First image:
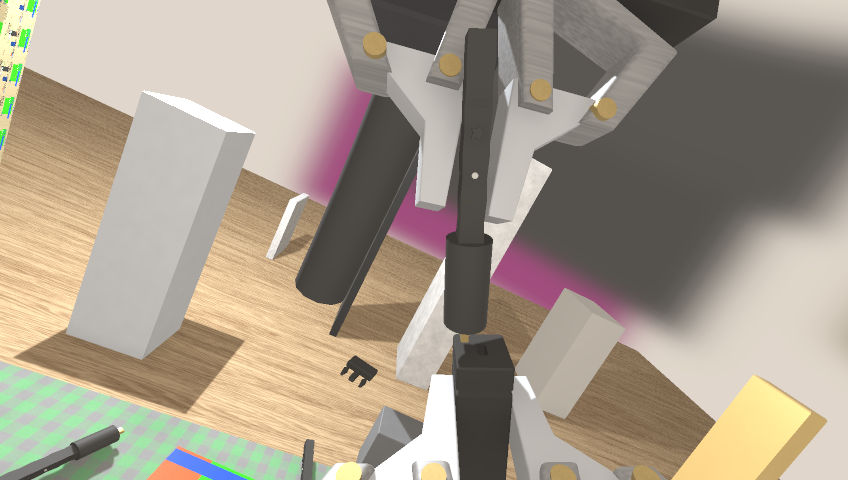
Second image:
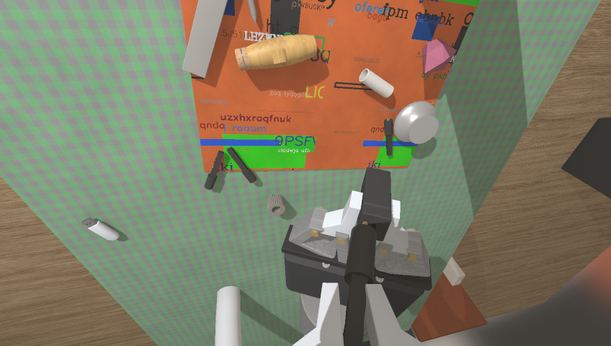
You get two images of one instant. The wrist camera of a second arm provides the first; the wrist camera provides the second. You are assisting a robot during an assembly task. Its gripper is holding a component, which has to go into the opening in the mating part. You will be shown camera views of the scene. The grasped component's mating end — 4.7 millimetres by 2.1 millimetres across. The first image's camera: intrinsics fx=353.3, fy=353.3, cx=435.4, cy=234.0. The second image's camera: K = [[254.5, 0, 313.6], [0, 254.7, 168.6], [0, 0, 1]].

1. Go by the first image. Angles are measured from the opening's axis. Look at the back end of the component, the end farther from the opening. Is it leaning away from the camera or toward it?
Toward it
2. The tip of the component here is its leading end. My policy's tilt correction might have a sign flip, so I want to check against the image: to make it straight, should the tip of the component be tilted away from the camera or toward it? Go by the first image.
The tip should be tilted toward the camera.
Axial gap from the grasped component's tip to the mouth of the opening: 1.7 mm
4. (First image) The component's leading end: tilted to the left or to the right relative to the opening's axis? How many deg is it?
Left, 0.6 degrees
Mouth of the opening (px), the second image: [372, 227]
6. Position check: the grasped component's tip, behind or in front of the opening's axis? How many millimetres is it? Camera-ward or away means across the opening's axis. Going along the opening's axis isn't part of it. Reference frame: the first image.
Behind, 2.1 mm
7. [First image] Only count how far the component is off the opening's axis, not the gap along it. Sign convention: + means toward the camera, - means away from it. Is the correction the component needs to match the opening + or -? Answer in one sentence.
The correction is +.
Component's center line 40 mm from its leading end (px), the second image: [354, 322]
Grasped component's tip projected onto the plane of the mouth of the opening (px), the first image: [463, 343]
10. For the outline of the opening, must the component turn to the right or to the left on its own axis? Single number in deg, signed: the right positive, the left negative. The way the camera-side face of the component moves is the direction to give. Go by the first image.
-1.2
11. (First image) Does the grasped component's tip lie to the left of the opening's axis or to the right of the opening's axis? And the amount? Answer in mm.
Left, 4.5 mm
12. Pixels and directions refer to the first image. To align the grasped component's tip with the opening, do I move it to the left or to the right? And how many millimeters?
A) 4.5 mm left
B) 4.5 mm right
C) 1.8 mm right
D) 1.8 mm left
B
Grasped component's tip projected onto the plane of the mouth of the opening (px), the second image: [364, 221]
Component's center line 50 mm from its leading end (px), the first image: [475, 127]
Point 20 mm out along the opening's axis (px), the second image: [370, 266]
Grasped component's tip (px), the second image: [364, 224]
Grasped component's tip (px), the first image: [464, 337]
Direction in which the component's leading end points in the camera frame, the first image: [-0.02, 0.95, 0.30]
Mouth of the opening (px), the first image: [481, 349]
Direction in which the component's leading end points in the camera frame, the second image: [0.23, -0.63, 0.74]
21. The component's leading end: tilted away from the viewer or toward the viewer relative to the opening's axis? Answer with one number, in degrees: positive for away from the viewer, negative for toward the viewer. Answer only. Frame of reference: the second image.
-4.4
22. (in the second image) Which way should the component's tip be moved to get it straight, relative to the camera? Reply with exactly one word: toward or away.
away
